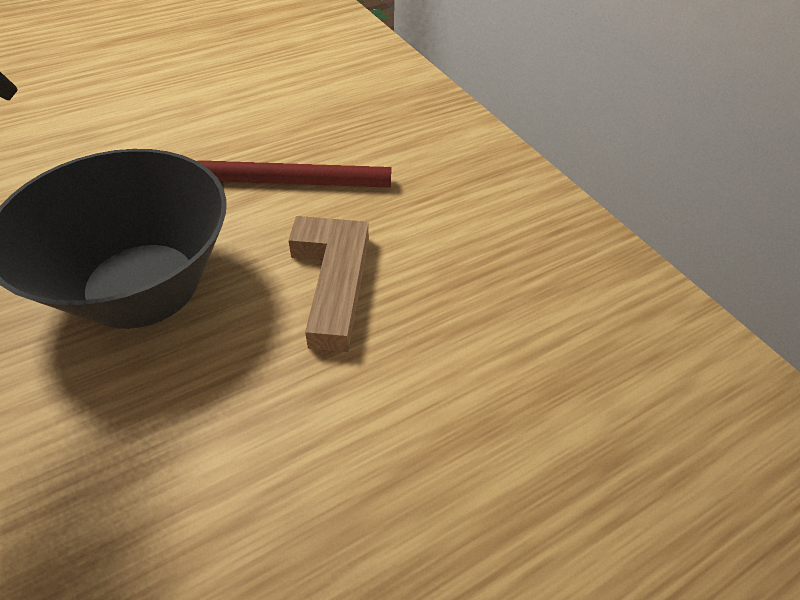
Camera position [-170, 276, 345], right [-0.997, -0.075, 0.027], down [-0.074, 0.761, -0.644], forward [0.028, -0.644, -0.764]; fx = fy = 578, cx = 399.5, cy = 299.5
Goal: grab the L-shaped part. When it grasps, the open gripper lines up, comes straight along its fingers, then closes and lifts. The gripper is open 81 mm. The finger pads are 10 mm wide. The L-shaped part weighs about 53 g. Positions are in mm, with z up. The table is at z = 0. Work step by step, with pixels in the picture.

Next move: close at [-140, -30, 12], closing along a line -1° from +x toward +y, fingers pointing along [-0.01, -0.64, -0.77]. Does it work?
Open fingertips: [327, 269] and [430, 278]
Their height above the table: 12 mm
Way in: a finger hits the L-shaped part at [324, 274].
Answer: No
